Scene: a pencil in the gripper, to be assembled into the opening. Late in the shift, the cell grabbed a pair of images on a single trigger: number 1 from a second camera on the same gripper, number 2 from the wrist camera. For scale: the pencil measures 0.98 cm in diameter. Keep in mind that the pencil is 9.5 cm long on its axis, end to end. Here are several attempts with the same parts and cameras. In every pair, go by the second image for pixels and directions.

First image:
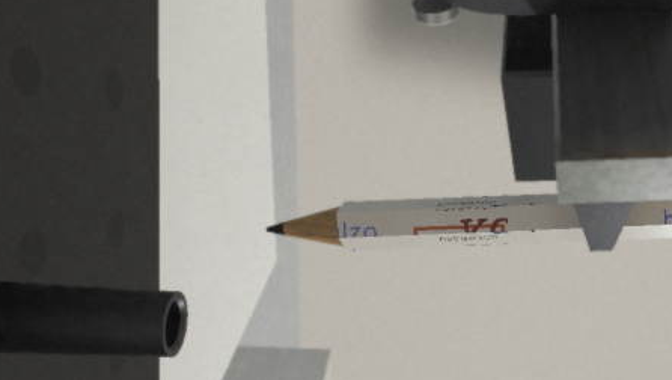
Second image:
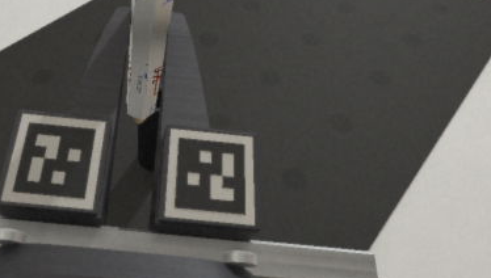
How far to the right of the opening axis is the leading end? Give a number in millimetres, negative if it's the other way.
-6.2

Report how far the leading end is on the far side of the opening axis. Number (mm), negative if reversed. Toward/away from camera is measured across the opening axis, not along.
-30.0

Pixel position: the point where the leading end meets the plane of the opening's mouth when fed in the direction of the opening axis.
[138, 159]

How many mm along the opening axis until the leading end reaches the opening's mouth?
20.9 mm

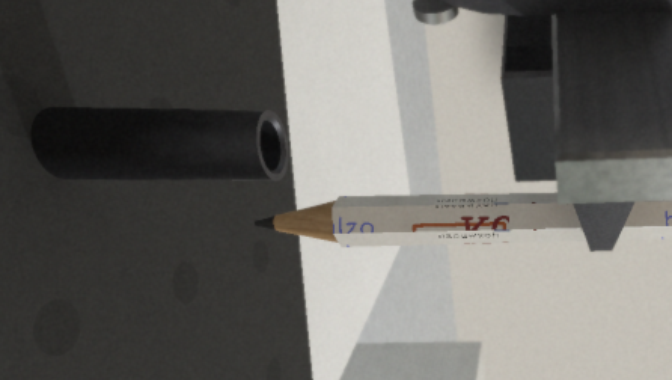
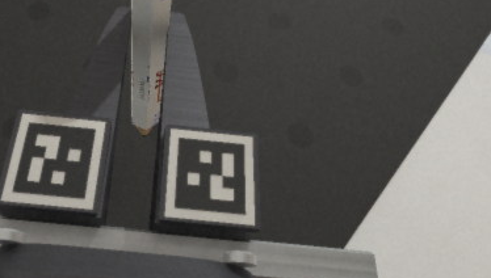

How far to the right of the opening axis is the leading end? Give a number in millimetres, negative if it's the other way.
22.7

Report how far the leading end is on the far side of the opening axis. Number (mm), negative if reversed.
-3.3

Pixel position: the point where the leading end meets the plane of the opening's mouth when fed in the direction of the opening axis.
[143, 139]

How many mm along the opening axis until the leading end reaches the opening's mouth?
3.0 mm

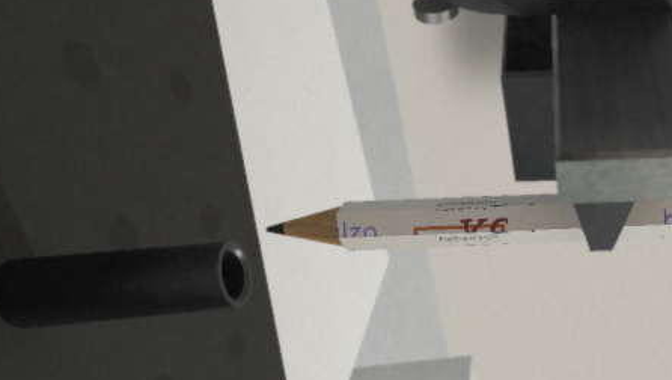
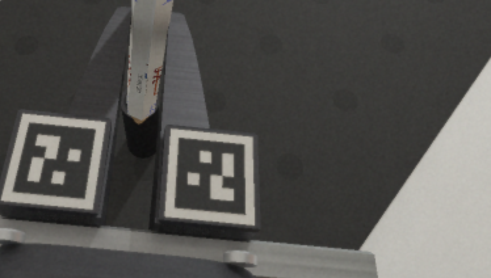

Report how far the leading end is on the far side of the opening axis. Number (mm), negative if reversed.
-14.5

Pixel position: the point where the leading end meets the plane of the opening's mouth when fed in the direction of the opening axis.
[140, 137]

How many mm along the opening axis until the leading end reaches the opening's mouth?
12.5 mm

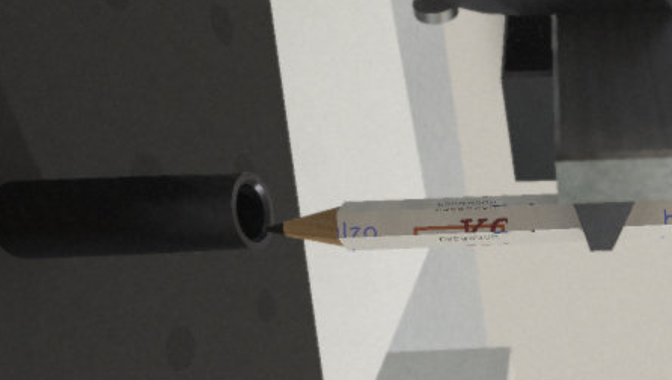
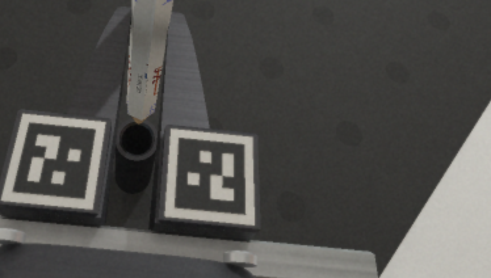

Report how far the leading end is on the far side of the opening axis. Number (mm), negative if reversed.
5.2

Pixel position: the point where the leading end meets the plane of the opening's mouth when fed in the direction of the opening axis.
[138, 123]

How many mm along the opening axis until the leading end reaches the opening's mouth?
0.1 mm
